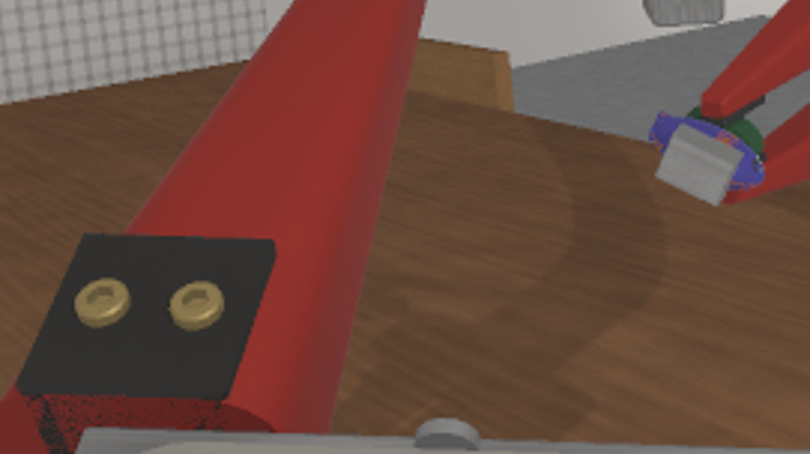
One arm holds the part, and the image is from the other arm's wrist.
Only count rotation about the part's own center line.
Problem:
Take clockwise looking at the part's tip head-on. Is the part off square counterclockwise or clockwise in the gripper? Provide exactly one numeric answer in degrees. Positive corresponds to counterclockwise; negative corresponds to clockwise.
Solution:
-25
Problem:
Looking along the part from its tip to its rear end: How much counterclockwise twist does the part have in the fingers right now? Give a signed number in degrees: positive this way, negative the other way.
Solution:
-25
